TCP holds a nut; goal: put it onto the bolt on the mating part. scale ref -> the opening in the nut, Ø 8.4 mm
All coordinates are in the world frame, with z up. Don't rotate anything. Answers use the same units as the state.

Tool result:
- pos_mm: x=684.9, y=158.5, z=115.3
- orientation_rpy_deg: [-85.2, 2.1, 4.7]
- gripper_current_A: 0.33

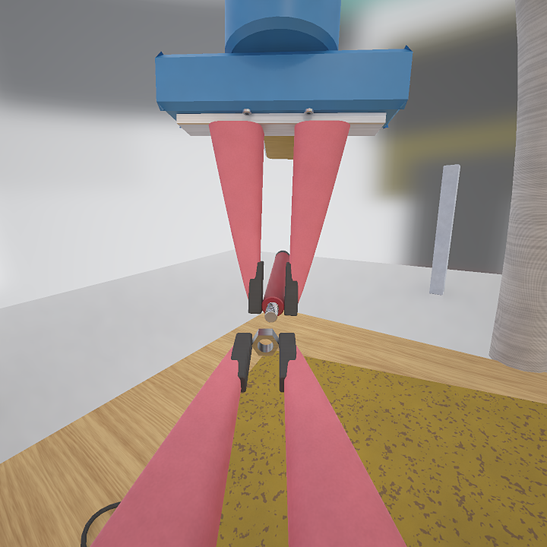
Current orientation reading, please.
[-85.2, 2.1, 4.7]

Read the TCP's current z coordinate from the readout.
115.3 mm
